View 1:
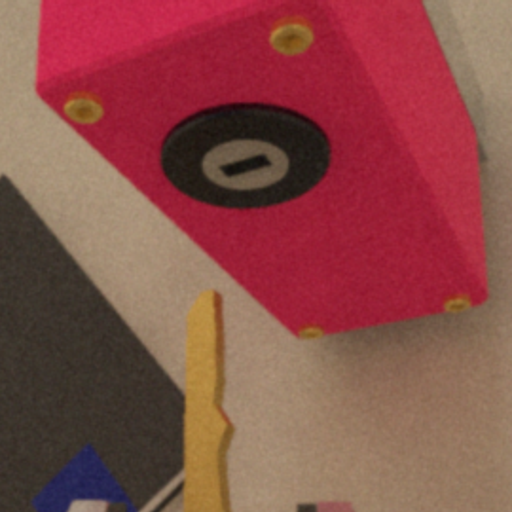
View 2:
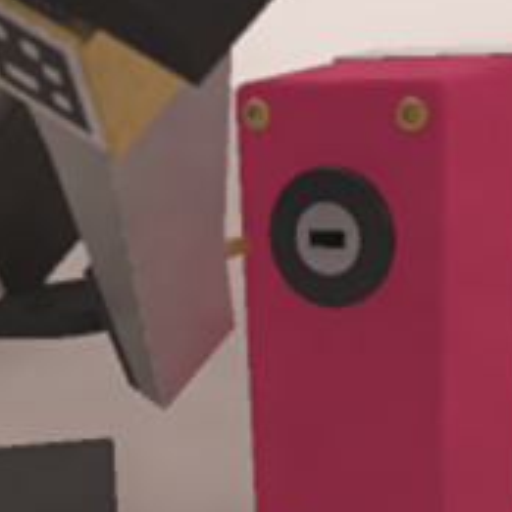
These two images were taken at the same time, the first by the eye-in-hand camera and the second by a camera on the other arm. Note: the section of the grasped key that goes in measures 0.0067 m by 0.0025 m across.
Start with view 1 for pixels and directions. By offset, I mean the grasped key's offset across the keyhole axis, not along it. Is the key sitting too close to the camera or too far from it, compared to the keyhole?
Too close
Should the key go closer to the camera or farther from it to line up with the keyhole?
Farther
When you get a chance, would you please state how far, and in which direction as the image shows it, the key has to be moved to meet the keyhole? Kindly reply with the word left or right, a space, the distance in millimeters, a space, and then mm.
right 5 mm
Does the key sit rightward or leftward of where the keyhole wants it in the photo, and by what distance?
Leftward, 5 mm
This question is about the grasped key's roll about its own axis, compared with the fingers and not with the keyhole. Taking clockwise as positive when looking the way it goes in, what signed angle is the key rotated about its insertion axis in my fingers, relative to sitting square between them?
-31°
